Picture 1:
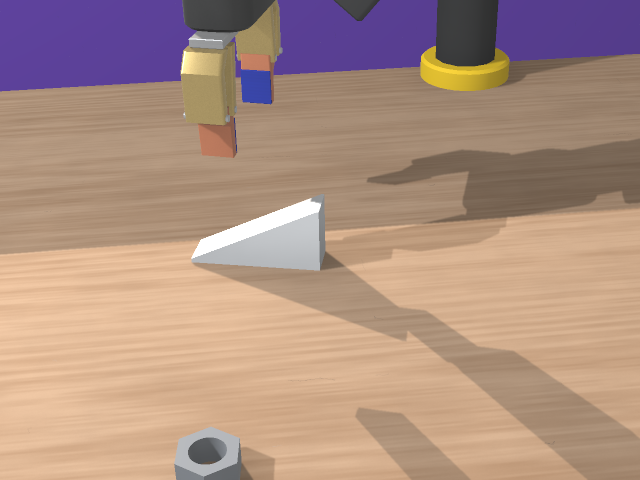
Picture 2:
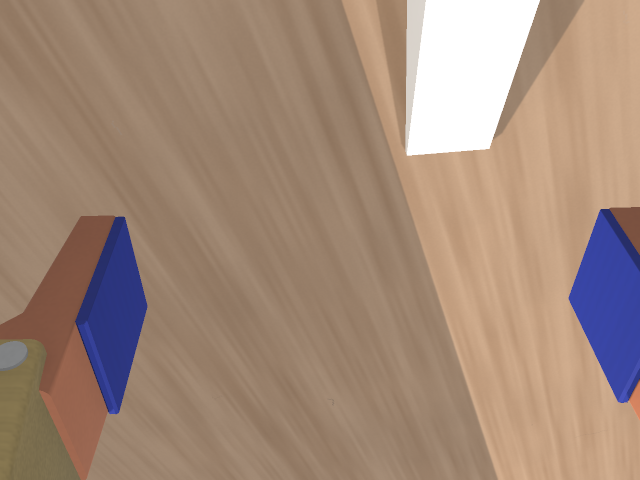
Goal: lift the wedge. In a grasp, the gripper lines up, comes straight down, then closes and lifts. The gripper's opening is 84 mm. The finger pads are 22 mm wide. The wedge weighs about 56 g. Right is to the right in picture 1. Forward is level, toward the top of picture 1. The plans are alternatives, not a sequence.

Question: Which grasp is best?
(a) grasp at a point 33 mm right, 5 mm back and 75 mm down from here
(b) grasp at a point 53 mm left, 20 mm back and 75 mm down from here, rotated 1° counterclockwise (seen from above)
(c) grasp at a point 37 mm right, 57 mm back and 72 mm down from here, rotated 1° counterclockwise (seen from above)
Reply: (c)

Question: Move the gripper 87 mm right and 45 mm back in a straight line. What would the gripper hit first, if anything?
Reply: Nothing

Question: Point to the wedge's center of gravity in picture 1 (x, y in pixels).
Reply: (276, 238)

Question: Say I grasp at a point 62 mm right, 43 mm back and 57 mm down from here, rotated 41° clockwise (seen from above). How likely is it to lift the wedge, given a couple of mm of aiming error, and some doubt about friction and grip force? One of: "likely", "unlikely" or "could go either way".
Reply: unlikely

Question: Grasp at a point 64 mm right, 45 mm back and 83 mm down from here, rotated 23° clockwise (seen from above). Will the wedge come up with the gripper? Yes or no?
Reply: No

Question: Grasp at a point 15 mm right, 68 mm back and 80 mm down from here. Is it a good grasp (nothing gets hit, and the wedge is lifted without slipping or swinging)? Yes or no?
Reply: No
